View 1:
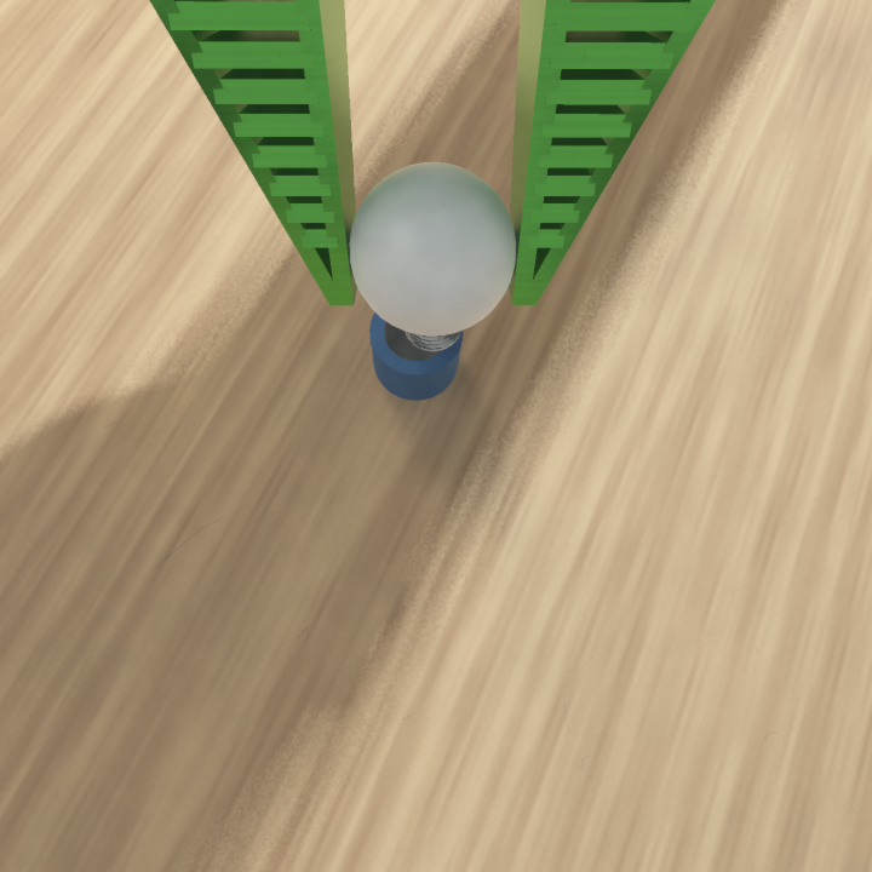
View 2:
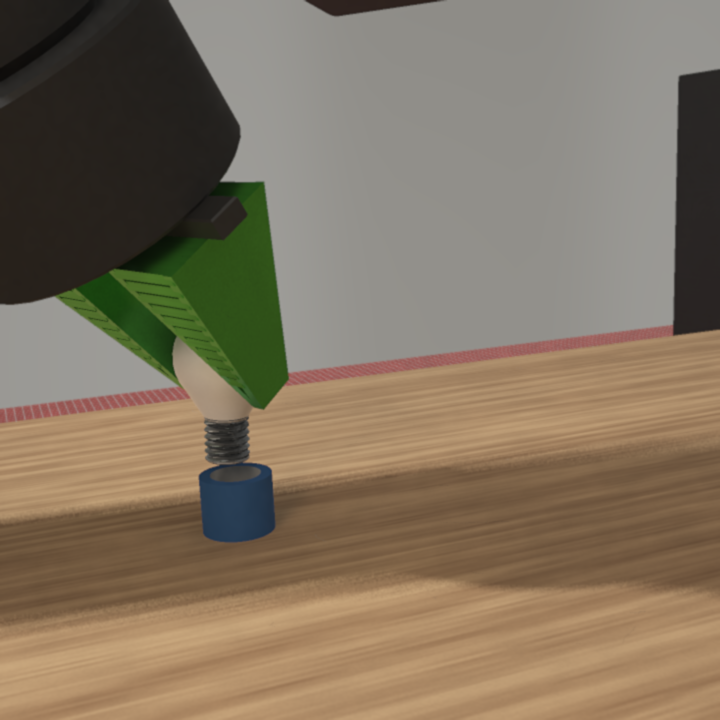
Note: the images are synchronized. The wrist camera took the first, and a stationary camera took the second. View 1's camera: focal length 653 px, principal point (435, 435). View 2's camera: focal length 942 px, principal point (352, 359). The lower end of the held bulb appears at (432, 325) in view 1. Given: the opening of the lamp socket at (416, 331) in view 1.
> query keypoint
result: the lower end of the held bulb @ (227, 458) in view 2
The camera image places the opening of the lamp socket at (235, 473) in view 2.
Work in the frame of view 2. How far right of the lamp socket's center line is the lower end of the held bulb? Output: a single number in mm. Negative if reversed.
-2.0
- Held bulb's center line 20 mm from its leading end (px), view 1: (432, 283)
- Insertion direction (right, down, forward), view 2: [0.05, 0.98, 0.20]
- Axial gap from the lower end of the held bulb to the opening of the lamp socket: 4.0 mm
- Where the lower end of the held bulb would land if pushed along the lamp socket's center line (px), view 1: (432, 333)
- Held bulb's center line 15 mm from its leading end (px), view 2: (226, 411)
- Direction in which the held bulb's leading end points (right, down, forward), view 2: [0.00, 0.98, 0.20]
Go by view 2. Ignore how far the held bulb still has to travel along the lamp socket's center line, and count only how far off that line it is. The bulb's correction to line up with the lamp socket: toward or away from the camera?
Toward
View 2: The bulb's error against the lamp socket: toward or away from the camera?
Away
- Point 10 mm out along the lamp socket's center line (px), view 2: (233, 442)
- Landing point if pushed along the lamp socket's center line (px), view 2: (228, 471)
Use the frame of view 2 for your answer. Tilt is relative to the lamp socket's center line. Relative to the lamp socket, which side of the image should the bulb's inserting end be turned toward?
Right
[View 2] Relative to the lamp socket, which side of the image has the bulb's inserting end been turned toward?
Left
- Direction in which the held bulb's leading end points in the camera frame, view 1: [0.00, 0.26, 0.97]
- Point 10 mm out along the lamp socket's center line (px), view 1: (416, 311)
